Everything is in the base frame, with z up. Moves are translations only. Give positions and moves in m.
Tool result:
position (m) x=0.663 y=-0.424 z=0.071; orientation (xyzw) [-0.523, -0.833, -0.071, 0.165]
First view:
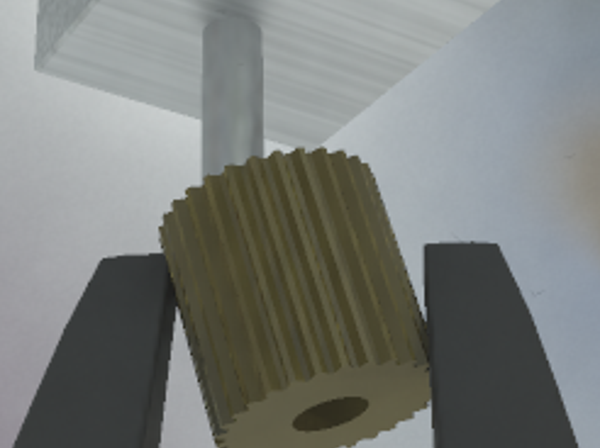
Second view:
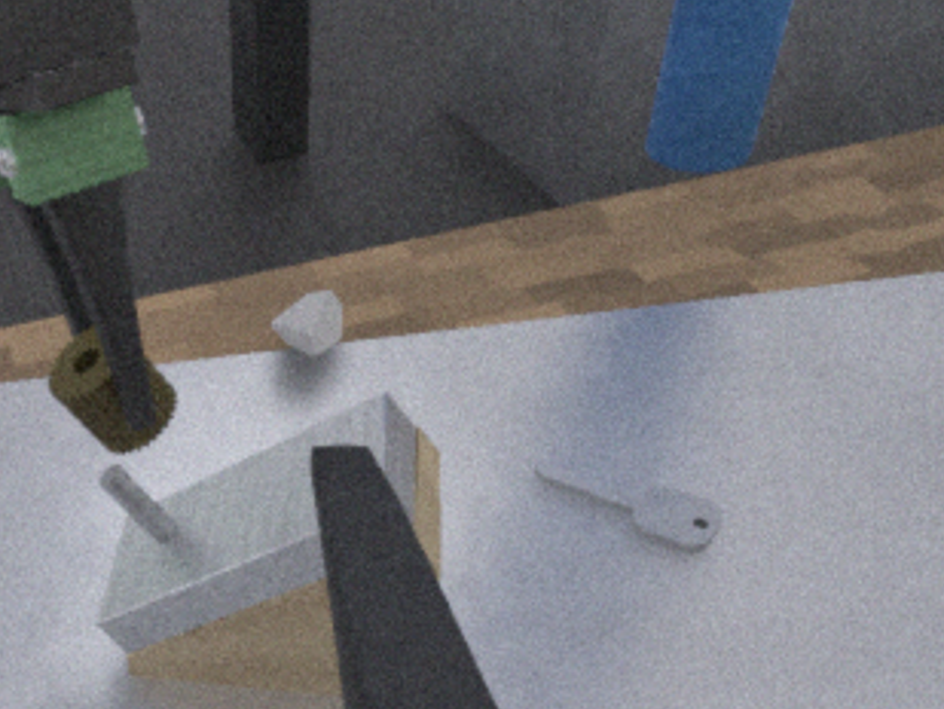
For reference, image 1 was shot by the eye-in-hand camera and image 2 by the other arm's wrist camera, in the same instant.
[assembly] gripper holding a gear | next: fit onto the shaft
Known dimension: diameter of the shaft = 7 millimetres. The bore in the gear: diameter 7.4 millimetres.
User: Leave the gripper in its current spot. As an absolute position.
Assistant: x=0.663 y=-0.424 z=0.071
